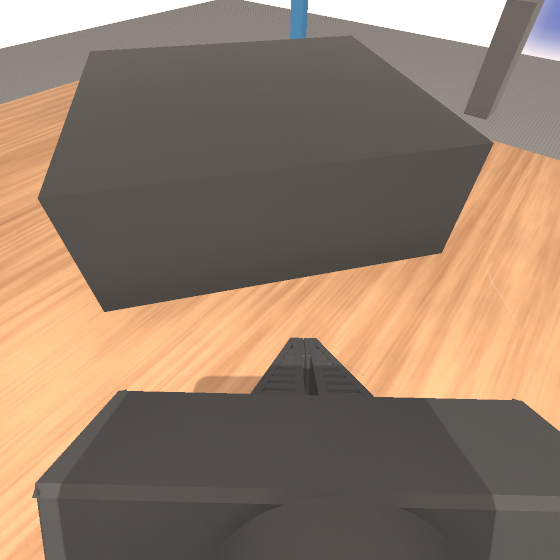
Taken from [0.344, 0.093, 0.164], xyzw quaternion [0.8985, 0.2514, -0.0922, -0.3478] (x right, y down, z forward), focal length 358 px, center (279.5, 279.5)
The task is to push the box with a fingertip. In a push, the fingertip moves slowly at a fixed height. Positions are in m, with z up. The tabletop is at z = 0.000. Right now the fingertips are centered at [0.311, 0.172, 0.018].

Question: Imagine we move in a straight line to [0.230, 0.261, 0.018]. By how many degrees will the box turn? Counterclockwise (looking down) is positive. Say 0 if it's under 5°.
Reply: 0

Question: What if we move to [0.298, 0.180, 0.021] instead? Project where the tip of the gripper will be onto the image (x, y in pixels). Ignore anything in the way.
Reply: [289, 327]
